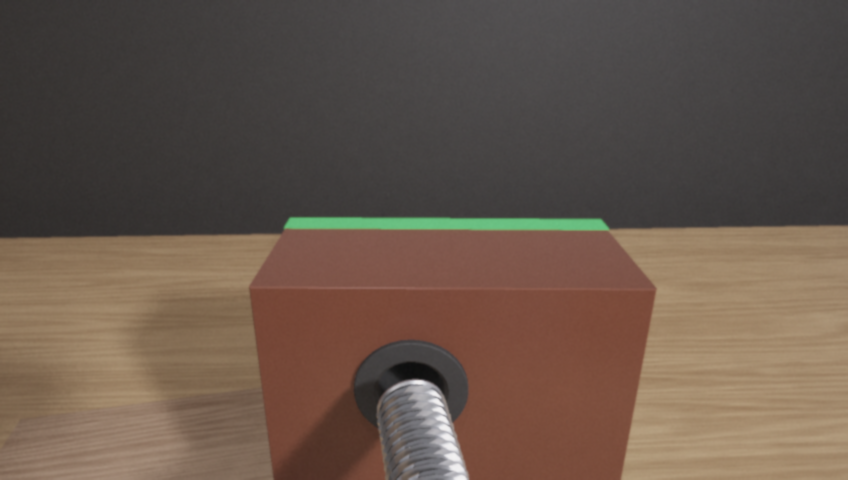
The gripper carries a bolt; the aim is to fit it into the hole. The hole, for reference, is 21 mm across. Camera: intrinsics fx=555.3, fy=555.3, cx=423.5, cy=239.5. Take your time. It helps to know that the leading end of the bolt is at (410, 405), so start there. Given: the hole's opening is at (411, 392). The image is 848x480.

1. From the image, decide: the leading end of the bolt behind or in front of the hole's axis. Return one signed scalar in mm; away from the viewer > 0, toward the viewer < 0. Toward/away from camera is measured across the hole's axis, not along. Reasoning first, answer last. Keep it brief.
Leading end at (410, 405), hole at (411, 392)
Gap along the axis ≈ 13.0 mm
Pushed straight in, it lands at (411, 377)
Its miss has a component of 15.4 px toward the viewer
Scale that way ≈ 2.69 px/mm
Offset = 15.4 / 2.69 = 5.7 mm
So: -5.7

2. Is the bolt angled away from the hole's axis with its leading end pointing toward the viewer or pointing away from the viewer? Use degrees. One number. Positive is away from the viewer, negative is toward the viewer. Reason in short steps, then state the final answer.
Leading end at (410, 405)
20 mm back along its center line: (422, 460)
If it were straight, that would be at (408, 457)
The difference has a component of 3.3 px away from the viewer
At about 3.09 px/mm, that's 3.3 / 3.09 = 1.1 mm
Its tail end leans asin(1.1 / 20) = 3° that way, so its leading end points toward the viewer
So: -3

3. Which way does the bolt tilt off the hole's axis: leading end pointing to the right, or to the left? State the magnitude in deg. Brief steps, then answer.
Leading end at (410, 405)
20 mm back along its center line: (422, 460)
If it were straight, that would be at (408, 457)
The difference has a component of 14.1 px to the right
At about 3.99 px/mm, that's 14.1 / 3.99 = 3.5 mm
Its tail end leans asin(3.5 / 20) = 10° that way, so its leading end points to the left
So: left, 10 deg
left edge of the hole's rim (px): (377, 391)
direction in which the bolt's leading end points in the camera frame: [-0.18, -0.43, 0.89]
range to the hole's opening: 17.8 cm
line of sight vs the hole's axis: 38 deg
